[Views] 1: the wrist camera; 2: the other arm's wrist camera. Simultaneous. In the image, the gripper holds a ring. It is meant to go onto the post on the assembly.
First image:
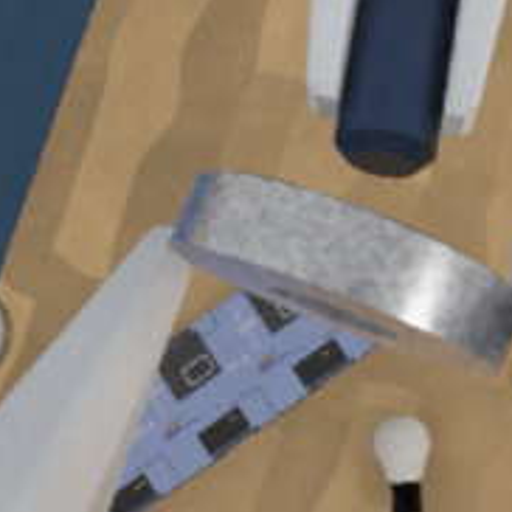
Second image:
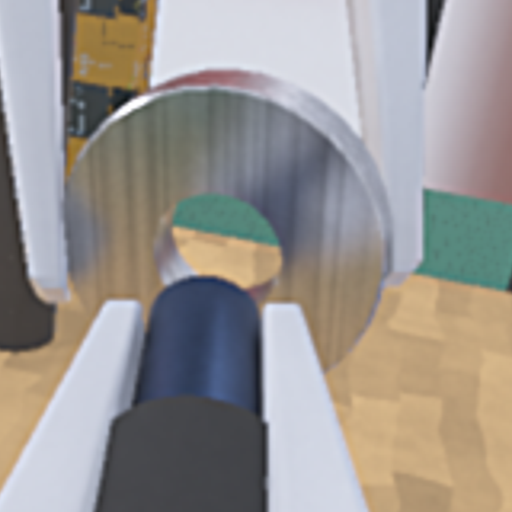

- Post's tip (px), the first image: (382, 164)
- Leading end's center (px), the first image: (360, 246)
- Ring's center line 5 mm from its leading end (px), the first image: (345, 283)
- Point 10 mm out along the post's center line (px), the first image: (370, 237)
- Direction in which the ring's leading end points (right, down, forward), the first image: [0.36, -0.92, 0.13]
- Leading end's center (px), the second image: (216, 256)
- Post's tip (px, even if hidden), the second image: (205, 317)
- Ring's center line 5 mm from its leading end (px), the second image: (225, 242)
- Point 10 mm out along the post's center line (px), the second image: (208, 278)
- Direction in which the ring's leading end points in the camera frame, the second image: [-0.25, 0.51, -0.82]
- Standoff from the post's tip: 11.9 mm
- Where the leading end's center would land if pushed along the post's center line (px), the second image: (212, 301)
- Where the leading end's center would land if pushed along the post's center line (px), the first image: (375, 157)
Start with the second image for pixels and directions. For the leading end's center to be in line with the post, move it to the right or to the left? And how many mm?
0.8 mm left
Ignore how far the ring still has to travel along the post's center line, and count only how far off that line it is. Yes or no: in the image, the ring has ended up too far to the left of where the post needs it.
No
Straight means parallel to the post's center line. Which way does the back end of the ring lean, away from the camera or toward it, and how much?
Away from the camera, 2 degrees.
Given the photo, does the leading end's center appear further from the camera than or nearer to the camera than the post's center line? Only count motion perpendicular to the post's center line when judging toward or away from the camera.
Nearer
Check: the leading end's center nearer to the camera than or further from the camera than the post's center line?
Nearer
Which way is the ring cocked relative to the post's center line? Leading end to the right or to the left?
Left
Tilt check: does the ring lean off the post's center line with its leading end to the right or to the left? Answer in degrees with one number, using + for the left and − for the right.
12
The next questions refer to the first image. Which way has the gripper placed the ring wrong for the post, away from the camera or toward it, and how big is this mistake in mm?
Toward the camera, 2.1 mm.
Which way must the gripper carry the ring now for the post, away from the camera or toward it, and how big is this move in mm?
Away from the camera, 2.1 mm.
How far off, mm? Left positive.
1.1 mm
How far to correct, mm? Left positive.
-1.1 mm
